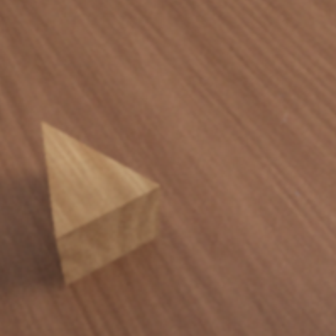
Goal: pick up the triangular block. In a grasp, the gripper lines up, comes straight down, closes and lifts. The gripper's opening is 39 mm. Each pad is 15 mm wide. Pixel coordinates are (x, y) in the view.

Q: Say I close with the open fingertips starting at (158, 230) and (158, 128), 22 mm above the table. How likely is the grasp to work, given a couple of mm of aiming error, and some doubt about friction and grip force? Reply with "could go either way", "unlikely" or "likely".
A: could go either way
